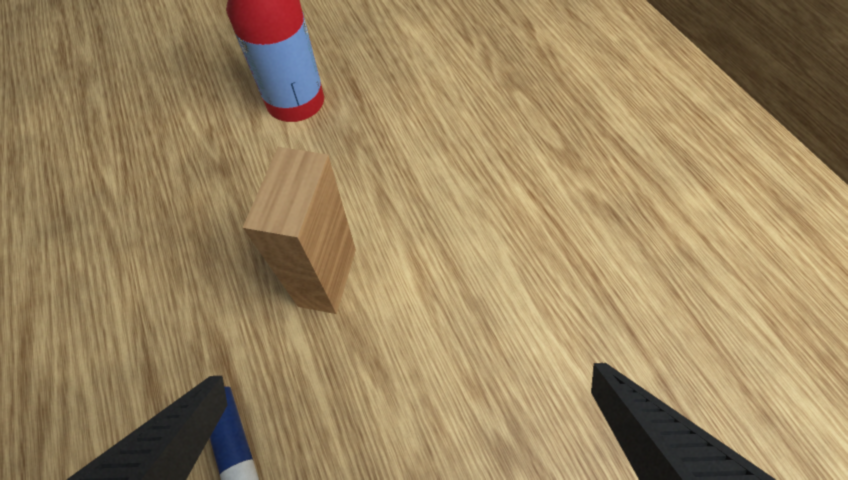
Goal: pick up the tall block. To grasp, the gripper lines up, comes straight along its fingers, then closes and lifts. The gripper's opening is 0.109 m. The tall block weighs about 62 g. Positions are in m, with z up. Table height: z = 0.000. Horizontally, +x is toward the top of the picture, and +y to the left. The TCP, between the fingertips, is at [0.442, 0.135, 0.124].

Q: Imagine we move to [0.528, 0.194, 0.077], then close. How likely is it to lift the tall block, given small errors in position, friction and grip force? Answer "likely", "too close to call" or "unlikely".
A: likely

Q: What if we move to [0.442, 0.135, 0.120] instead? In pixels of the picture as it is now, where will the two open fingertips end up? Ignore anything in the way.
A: [230, 393] and [587, 381]

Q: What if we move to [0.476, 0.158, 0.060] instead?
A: [243, 339] and [484, 331]
